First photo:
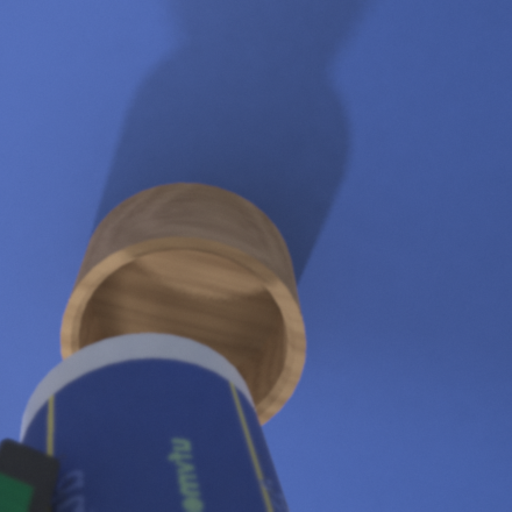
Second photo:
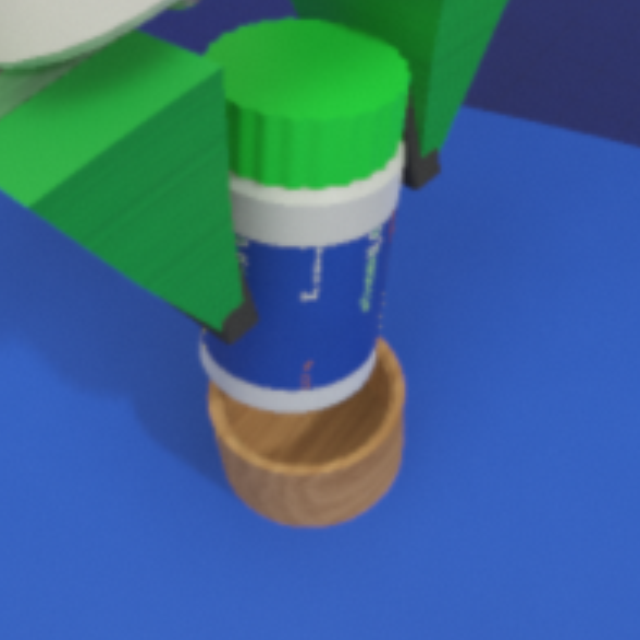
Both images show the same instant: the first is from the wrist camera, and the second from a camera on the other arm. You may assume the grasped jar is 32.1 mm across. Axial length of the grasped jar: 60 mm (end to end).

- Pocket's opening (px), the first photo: (182, 348)
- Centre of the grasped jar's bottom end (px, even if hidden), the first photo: (138, 421)
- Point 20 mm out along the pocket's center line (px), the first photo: (176, 429)
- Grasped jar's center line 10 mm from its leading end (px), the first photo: (145, 474)
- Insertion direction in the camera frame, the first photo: [0.05, -0.34, 0.94]
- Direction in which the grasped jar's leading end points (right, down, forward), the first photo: [-0.13, -0.39, 0.91]
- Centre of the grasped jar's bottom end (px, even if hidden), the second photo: (287, 354)
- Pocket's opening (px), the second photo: (305, 388)
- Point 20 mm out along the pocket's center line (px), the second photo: (299, 328)
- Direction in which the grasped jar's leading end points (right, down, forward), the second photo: [-0.09, 0.59, 0.80]
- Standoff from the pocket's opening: 18.8 mm
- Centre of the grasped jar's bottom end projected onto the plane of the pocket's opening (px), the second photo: (294, 409)
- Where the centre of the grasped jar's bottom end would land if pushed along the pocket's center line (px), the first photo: (149, 345)

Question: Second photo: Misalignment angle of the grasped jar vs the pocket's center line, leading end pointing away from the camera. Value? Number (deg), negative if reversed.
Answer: -8

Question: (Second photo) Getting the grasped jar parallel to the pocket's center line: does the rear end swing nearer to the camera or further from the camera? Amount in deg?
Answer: Nearer, 8°

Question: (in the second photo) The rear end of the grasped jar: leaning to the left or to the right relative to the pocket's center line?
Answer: Right

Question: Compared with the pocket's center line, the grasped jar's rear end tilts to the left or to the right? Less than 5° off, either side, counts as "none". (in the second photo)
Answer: Right

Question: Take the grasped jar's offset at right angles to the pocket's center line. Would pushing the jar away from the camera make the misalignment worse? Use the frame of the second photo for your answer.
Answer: No

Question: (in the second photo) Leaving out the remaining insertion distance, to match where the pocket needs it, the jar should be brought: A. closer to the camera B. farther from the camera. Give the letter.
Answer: B
